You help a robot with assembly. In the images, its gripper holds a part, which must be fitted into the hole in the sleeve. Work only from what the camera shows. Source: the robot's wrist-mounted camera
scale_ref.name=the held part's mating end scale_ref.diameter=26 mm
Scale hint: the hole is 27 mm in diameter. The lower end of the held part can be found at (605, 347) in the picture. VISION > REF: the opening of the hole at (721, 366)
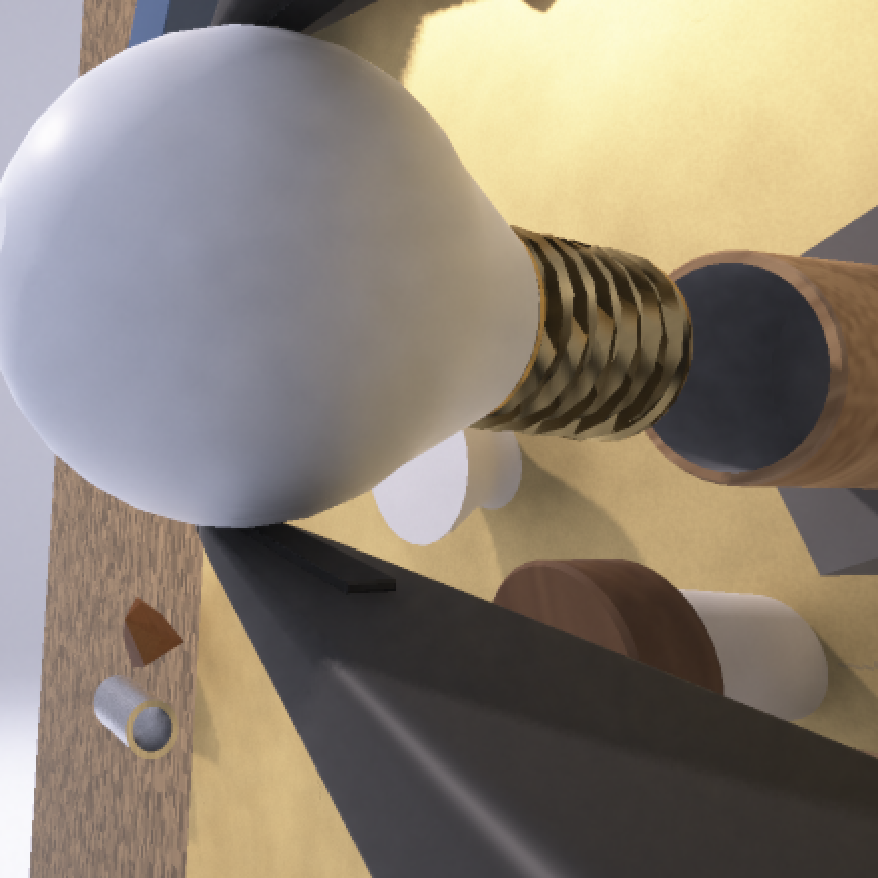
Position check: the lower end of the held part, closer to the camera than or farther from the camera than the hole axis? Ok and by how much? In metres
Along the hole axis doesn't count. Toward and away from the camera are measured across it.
farther, 0.007 m

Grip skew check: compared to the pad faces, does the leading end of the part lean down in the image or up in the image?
down

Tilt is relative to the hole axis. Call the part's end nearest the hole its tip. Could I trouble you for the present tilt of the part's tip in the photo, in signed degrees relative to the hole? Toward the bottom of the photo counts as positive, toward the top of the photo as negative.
+4.6°

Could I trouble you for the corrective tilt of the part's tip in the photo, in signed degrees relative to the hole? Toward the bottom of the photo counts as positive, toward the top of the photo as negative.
-4.6°

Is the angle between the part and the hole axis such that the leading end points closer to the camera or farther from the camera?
farther

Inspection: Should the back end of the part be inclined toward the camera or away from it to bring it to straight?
The back end should be inclined 5.2° away from the camera.

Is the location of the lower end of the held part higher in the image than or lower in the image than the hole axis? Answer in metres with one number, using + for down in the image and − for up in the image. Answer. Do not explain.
-0.001

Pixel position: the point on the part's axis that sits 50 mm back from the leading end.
(287, 288)

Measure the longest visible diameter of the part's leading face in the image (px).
178 px

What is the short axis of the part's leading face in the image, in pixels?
154 px

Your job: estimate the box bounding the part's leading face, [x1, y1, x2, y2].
[534, 260, 691, 436]

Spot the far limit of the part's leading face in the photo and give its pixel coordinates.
(535, 342)

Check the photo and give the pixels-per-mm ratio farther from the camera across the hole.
7.2

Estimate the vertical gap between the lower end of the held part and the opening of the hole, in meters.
0.012 m

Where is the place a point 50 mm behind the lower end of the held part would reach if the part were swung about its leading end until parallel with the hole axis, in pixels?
(263, 323)
